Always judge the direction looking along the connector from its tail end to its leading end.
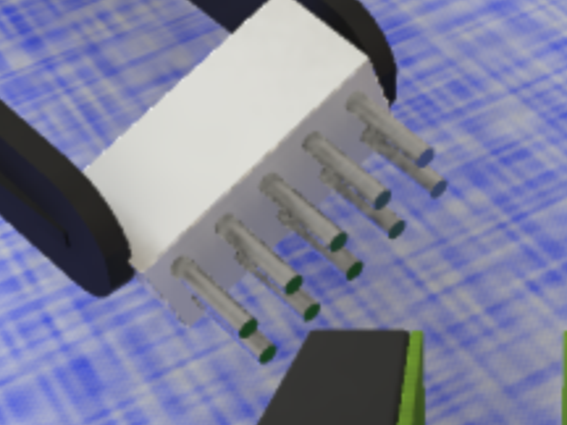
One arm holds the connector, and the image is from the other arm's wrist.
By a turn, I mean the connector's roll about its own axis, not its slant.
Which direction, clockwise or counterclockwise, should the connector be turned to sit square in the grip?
Counterclockwise
